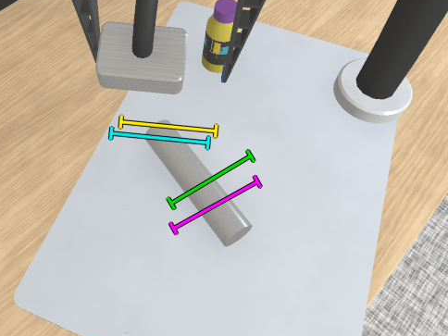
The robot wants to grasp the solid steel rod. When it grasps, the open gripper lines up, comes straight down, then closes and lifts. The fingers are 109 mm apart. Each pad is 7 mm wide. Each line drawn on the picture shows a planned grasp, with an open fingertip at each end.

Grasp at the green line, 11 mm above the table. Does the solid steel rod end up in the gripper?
Yes.
